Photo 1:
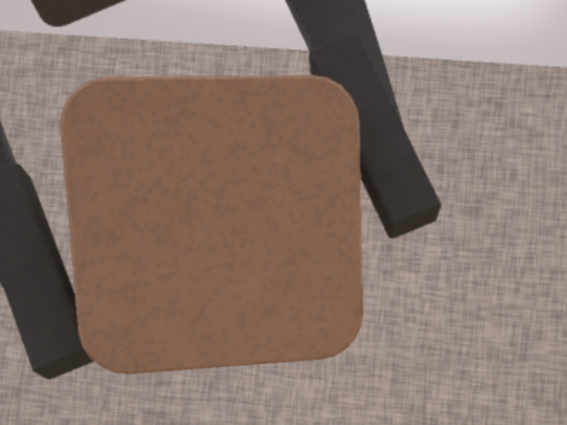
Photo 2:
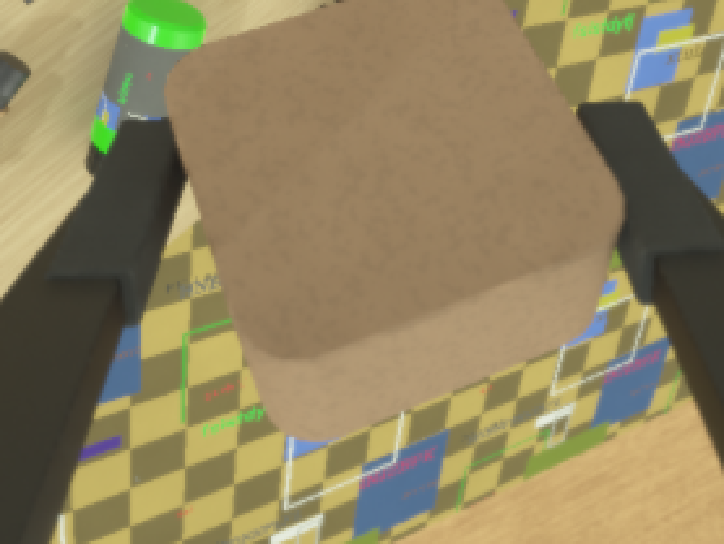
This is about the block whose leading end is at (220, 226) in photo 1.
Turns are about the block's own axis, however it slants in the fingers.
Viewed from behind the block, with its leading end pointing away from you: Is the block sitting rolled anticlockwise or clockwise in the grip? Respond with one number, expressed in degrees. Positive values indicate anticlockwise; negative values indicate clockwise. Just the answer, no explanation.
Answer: 19
